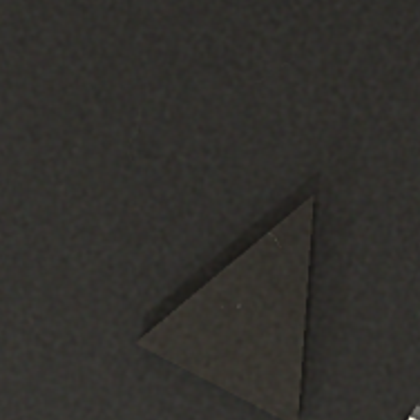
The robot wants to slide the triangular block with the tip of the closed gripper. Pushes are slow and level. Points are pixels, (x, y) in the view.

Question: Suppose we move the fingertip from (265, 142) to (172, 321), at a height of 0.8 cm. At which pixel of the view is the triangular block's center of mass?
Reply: (248, 321)

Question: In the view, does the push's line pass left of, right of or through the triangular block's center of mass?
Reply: Left of it

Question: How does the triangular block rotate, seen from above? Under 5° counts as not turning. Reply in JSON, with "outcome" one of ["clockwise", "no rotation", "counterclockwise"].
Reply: {"outcome": "counterclockwise"}
